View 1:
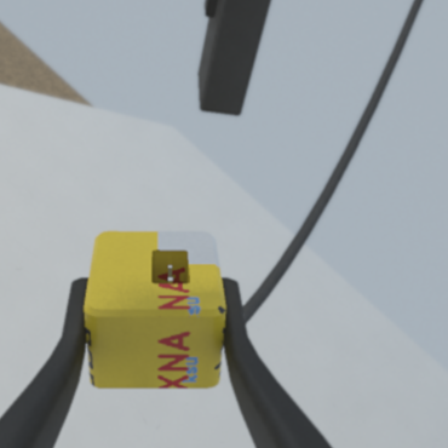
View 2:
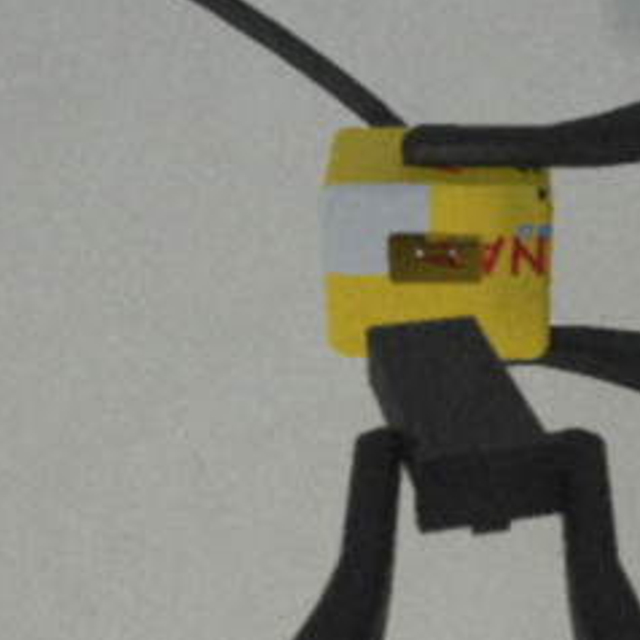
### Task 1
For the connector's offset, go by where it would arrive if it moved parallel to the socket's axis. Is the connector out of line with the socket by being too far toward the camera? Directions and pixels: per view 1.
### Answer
No

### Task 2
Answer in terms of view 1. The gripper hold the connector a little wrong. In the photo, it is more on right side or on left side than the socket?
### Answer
Right side

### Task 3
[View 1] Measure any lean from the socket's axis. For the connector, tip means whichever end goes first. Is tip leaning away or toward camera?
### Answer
away

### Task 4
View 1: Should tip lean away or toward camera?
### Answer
toward

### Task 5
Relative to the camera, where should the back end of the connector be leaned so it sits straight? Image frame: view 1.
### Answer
Away from the camera

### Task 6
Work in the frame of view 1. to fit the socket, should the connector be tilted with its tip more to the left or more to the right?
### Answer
right

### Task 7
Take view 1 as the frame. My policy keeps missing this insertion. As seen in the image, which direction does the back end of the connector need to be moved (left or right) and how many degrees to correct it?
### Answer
Left, 8.0 degrees

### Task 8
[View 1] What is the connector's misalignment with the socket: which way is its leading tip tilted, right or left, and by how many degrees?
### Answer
Left, 8.0 degrees
